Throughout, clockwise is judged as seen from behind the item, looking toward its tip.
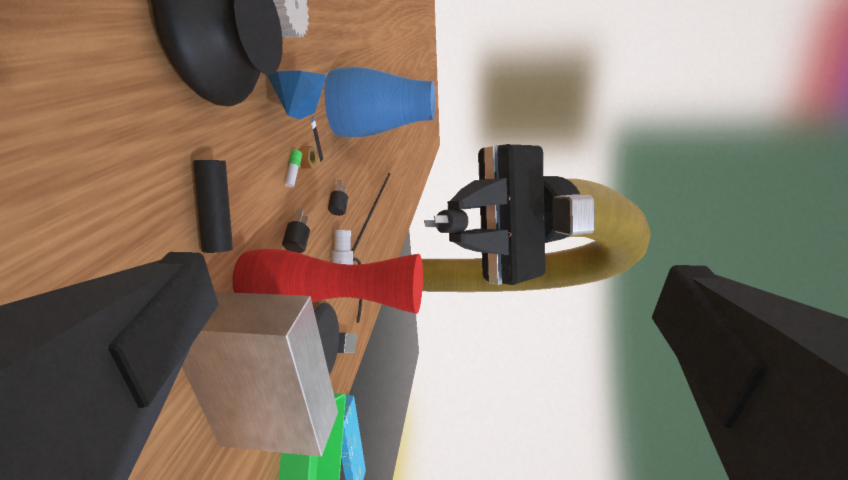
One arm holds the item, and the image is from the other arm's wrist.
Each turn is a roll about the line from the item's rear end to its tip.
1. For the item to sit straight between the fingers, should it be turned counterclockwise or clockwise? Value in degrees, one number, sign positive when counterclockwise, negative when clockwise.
+19
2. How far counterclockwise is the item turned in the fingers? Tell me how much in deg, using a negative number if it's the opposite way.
-19
